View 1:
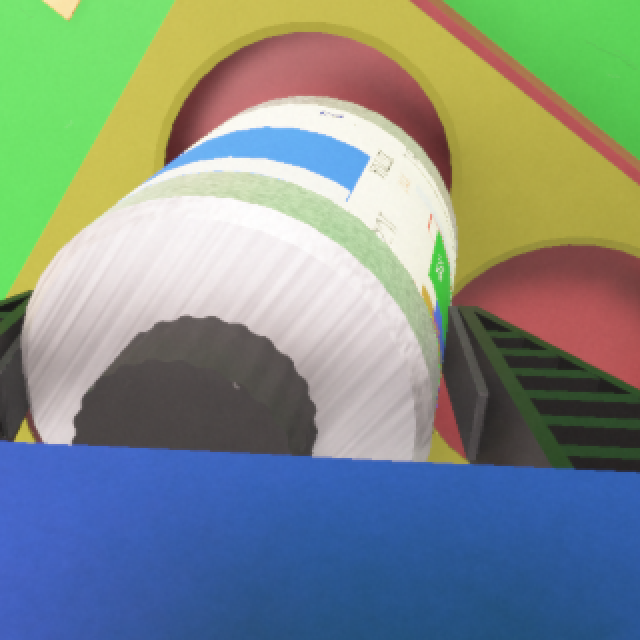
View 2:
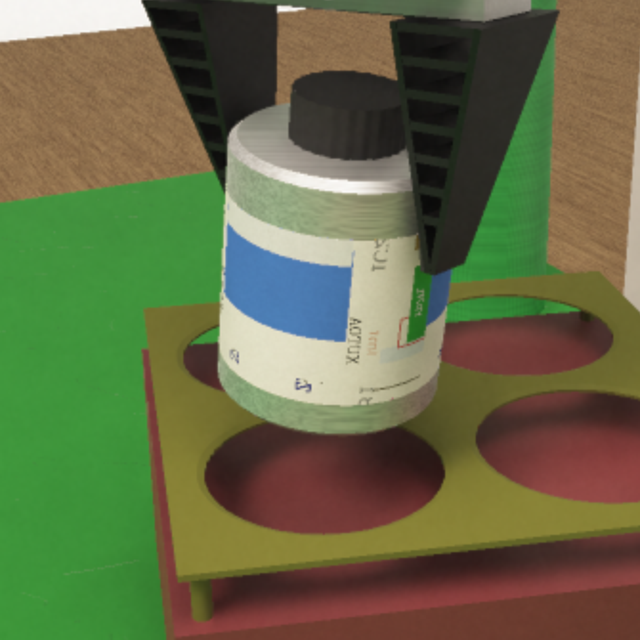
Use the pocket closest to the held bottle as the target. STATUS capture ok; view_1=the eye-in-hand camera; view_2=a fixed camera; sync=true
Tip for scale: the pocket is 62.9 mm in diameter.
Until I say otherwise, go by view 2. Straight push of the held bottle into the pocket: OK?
Not yet. Tilt the held bottle's rear end 5 degrees to the left and 5 degrees away from the viewer, pivoting on its leading end. Shift the held bottle 5.4 mm toward the viewer. Then slide it straight in.
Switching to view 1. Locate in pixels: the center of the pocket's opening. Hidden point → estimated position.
(303, 189)
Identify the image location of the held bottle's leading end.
(310, 244)
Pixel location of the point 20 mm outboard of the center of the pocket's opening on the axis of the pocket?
(295, 217)
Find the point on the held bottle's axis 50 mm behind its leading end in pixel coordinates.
(244, 357)
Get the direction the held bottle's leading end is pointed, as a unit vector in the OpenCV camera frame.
[0.26, -0.49, 0.83]
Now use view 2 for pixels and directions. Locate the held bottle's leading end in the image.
(326, 379)
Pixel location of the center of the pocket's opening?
(324, 465)
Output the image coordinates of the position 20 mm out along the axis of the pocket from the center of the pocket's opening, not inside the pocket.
(322, 397)
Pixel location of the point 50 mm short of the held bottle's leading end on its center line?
(342, 202)
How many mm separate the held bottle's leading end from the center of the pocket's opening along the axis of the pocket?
22.3 mm
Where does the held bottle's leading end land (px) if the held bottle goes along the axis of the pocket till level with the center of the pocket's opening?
(328, 455)
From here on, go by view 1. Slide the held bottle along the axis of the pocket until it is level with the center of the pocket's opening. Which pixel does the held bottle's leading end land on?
(317, 210)
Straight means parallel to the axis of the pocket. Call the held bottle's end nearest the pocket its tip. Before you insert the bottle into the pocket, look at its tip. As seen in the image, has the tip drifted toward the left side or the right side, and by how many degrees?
The right side, 7 degrees
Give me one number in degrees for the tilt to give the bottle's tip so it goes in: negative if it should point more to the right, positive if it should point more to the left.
+7°
